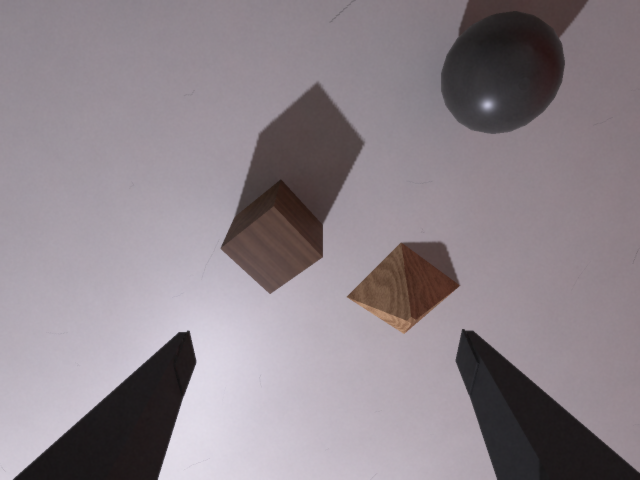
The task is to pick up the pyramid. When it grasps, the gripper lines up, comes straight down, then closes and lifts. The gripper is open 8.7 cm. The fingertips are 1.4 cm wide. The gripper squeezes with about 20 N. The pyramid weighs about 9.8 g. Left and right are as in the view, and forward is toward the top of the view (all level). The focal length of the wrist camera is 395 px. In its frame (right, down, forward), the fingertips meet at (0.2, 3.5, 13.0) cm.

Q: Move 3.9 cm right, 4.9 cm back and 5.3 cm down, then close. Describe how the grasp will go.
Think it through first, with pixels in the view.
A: Open fingertips: (315, 343) and (488, 342)
Their height above the table: 2.5 cm
Way in: clear.
Between the pads: nothing. They close 0.5 cm short of it.
Answer: The fingers miss it, and close on air.
